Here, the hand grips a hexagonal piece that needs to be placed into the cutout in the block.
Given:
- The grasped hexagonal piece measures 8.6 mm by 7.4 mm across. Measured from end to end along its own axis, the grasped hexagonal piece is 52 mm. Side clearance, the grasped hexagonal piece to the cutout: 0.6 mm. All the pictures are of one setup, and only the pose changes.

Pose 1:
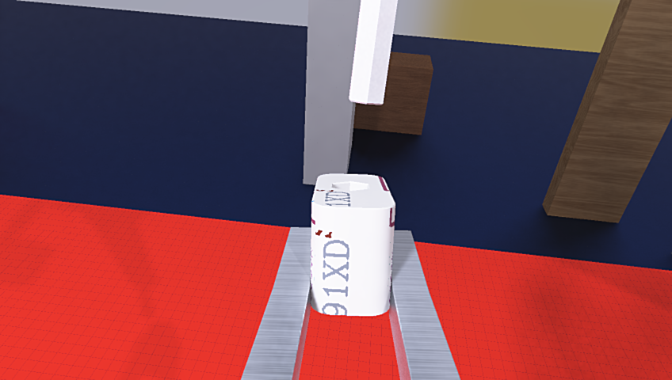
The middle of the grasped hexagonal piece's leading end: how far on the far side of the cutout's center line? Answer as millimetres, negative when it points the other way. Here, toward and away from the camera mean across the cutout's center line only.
-6
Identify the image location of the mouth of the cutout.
[350, 185]

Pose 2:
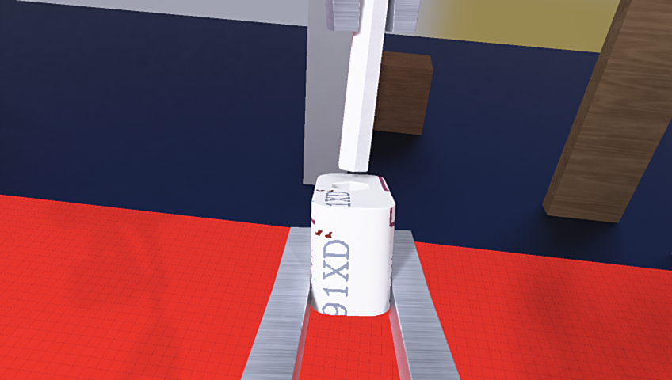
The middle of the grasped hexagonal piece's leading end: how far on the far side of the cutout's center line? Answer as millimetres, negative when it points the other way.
9
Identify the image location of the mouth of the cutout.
[350, 185]

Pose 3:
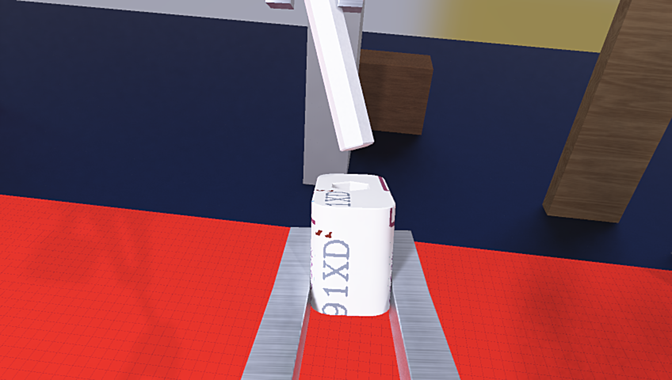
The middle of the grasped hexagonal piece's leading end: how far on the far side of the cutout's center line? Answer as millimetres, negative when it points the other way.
-1
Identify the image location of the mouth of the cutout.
[350, 185]

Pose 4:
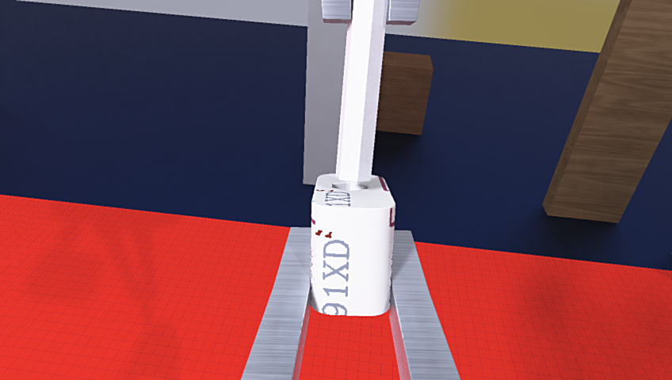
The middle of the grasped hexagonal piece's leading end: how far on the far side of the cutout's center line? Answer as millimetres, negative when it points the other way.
-6
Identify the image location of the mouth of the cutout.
[350, 185]

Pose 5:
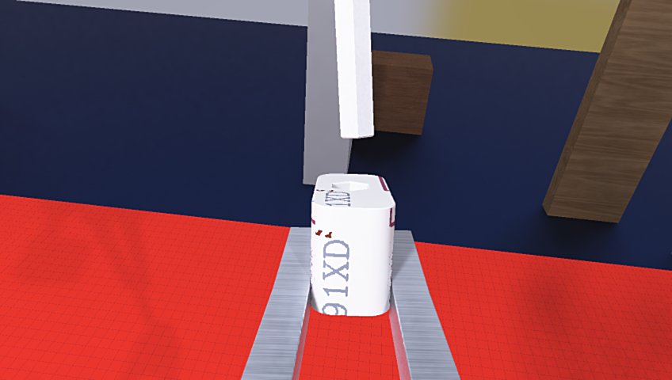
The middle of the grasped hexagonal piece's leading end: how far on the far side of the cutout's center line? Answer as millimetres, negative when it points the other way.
-4
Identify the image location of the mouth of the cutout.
[350, 185]

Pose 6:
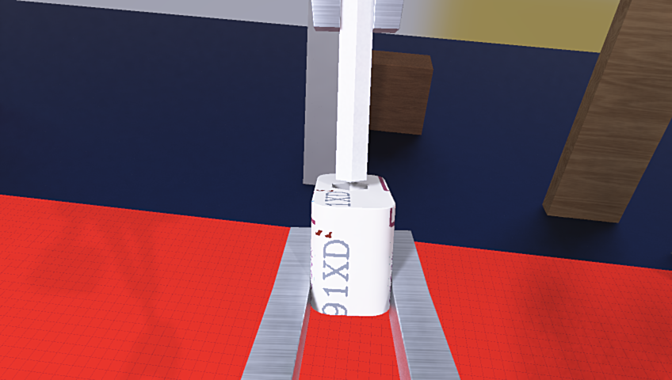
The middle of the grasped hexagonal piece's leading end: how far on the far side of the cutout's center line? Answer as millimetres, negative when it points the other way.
0
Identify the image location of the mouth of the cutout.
[350, 185]

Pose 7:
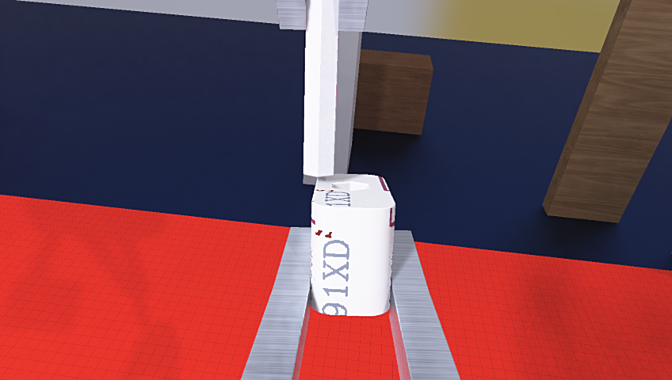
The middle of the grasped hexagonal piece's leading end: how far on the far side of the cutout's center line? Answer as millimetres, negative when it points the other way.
4
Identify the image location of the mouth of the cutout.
[350, 185]
